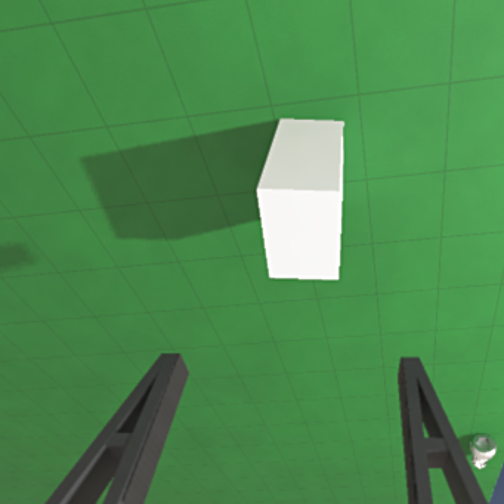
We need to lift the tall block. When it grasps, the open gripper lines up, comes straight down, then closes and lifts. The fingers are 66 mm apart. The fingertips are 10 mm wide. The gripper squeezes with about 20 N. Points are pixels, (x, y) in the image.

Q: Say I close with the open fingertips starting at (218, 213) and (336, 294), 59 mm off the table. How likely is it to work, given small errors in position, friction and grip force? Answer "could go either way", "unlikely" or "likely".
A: unlikely
